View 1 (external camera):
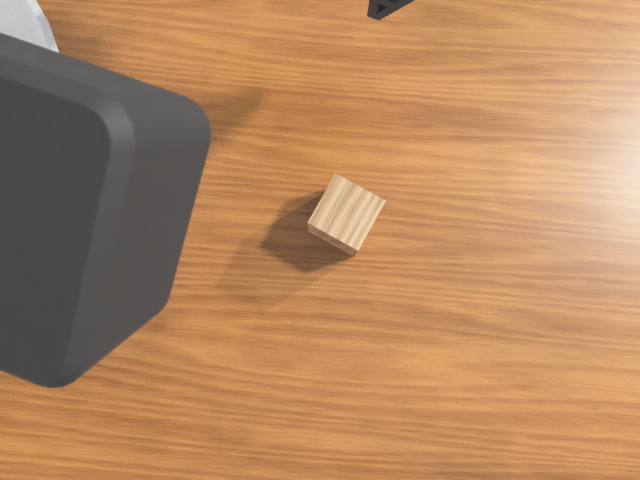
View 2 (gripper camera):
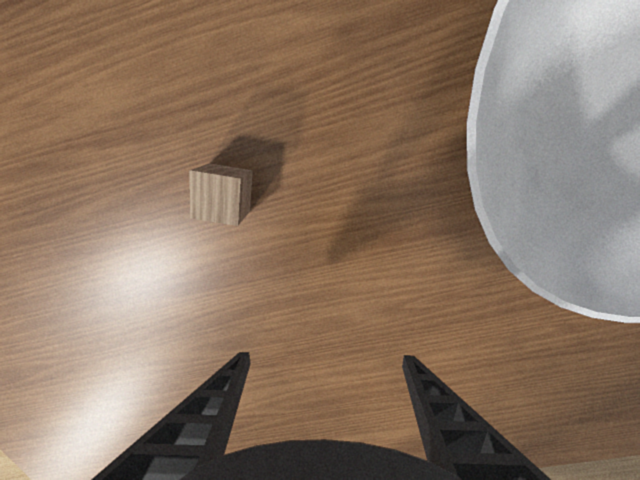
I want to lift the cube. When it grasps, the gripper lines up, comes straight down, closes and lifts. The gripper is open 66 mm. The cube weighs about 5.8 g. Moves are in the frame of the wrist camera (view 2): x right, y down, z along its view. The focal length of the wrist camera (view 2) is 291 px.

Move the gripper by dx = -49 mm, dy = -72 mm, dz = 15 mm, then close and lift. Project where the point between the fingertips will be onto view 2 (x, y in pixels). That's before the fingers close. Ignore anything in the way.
(224, 198)

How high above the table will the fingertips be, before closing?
6 mm

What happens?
It's held firmly, and lifts cleanly.
